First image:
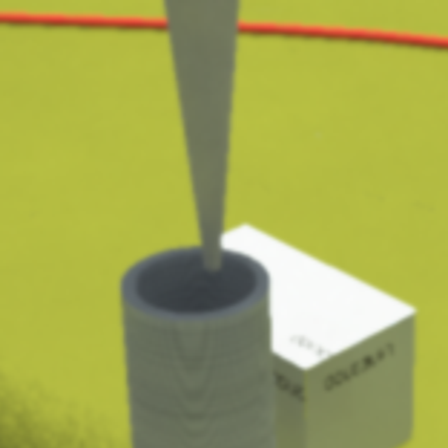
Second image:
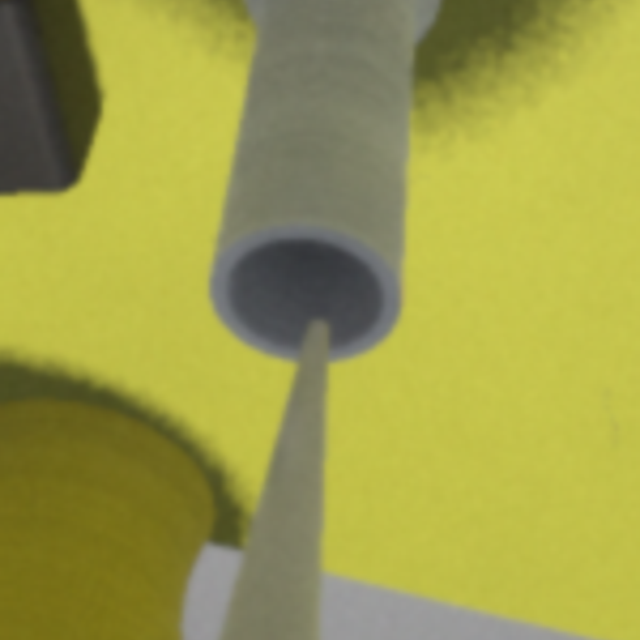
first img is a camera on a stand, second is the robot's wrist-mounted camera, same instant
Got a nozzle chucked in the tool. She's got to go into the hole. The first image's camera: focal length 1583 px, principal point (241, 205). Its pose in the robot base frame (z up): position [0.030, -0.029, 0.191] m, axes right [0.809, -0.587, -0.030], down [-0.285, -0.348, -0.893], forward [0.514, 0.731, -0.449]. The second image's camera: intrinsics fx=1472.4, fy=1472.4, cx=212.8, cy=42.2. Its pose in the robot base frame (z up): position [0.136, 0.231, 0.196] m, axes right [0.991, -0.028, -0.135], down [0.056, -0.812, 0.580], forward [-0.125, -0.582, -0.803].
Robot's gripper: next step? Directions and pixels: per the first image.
Swing the nozzle's rear end 5° further from the camera, pivoting on its leading end. Move the nozzle 0.23 cm to the left. Then guide it straight in.

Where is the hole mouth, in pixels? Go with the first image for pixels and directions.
(195, 282)

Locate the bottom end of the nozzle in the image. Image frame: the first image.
(212, 266)

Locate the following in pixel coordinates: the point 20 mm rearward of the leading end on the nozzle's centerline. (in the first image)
(207, 130)

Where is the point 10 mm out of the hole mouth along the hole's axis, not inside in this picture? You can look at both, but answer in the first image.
(192, 213)

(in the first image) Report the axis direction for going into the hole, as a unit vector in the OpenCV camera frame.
[0.03, 0.89, 0.45]

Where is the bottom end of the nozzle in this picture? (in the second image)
(318, 327)

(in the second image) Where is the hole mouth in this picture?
(304, 296)

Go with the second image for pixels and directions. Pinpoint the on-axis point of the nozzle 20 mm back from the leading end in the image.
(292, 498)

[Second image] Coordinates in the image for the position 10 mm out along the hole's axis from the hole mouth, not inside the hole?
(295, 371)

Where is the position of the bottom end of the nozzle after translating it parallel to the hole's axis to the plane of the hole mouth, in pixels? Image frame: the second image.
(320, 309)

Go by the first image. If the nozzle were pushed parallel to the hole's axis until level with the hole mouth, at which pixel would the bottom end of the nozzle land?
(213, 283)

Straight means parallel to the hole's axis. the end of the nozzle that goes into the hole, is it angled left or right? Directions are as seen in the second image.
right

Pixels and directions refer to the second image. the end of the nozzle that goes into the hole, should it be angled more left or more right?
left
